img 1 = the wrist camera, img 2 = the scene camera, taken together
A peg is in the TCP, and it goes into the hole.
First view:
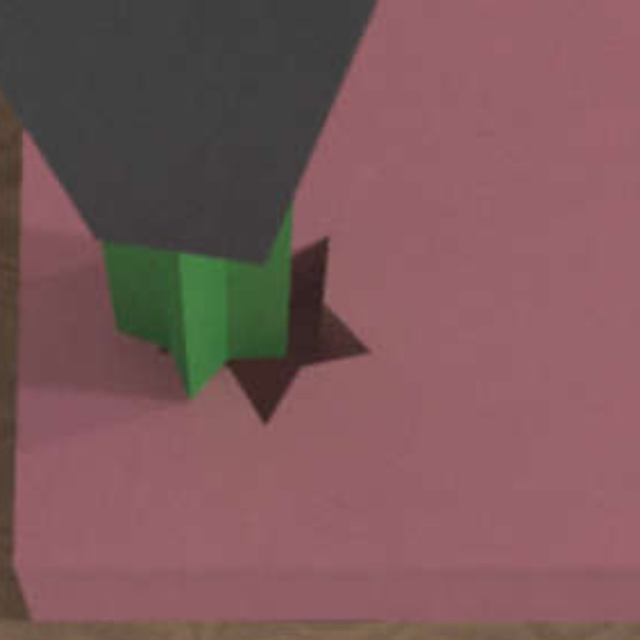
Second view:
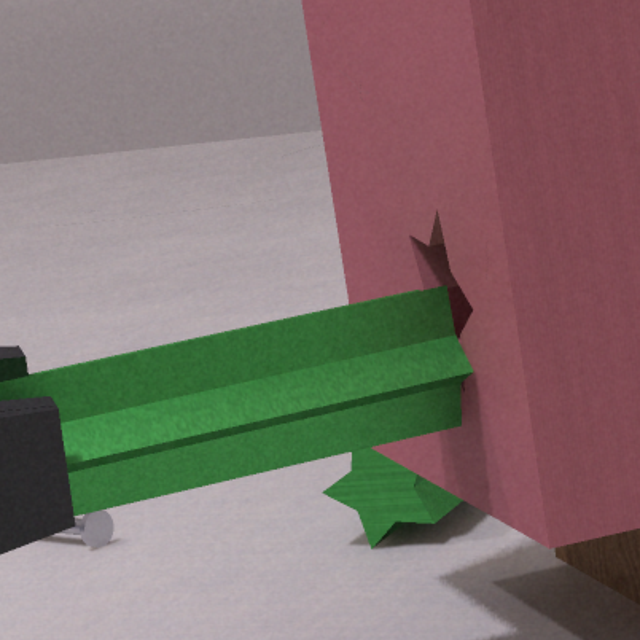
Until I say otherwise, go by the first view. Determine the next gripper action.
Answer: Turn the peg 9 degrees anticlockwise, as seen from its back end. Move the peg 5.2 mm to the right. Then guide it straight in.
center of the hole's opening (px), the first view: (264, 320)
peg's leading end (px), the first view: (205, 317)
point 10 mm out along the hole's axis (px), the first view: (267, 276)
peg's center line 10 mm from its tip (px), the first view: (203, 275)
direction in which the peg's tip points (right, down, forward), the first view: [0.02, 0.20, 0.98]
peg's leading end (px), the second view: (445, 349)
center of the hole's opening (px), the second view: (441, 298)
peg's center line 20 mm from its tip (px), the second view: (257, 391)
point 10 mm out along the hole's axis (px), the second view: (347, 317)
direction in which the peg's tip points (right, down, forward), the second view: [0.94, -0.21, 0.28]
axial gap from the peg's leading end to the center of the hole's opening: 0.3 mm
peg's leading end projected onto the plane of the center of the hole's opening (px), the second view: (448, 348)
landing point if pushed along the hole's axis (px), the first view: (205, 318)
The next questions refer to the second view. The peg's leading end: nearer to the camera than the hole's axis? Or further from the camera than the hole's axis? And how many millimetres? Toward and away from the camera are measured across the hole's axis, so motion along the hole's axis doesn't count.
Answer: 1.1 mm further
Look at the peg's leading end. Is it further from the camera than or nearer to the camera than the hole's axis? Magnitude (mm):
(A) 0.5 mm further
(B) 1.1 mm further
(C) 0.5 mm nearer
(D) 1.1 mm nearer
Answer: B
